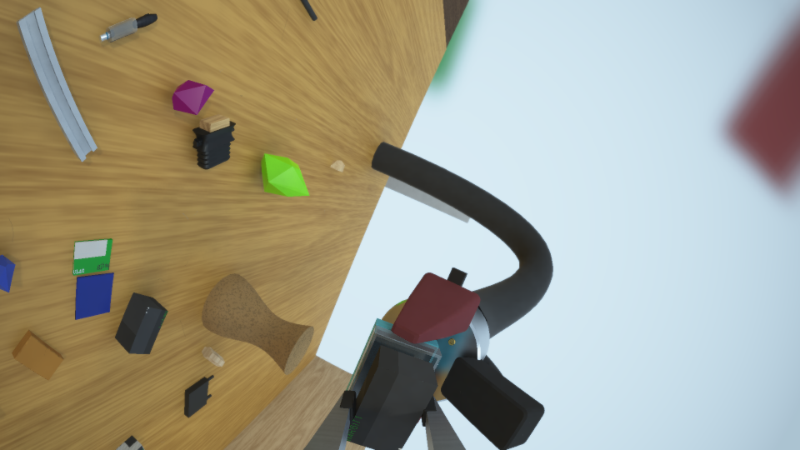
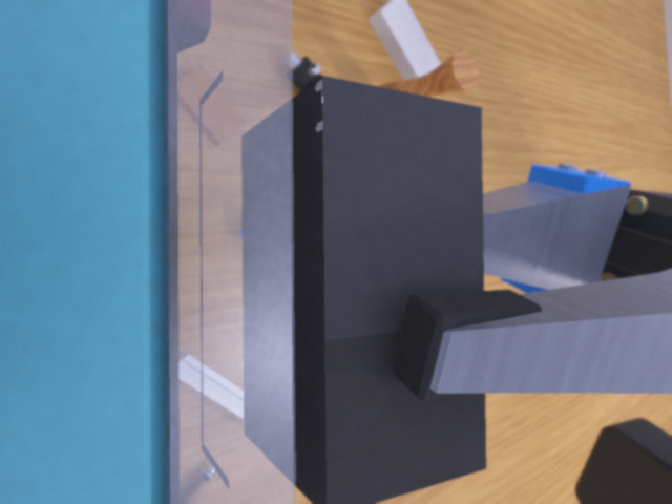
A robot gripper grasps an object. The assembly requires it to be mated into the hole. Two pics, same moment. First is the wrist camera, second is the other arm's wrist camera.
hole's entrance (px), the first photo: [388, 387]
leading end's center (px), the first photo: [389, 390]
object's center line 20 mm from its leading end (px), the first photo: [388, 412]
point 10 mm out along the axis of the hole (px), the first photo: [387, 397]
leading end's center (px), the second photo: [275, 289]
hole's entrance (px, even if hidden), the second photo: [234, 277]
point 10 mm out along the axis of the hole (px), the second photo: [309, 275]
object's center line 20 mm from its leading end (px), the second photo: [403, 283]
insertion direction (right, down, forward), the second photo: [-0.87, 0.00, -0.49]
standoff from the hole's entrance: 5.3 mm
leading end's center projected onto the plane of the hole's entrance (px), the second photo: [234, 290]
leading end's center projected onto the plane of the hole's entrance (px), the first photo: [389, 385]

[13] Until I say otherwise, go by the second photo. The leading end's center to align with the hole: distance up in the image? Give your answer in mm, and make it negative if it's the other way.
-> +1.6

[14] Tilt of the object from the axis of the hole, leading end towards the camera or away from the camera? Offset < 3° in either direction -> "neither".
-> neither

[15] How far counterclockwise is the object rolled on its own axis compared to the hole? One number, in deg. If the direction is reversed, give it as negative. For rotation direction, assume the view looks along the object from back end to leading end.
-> 0

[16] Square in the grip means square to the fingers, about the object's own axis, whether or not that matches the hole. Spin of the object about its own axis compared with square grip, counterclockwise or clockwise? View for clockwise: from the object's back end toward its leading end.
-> clockwise
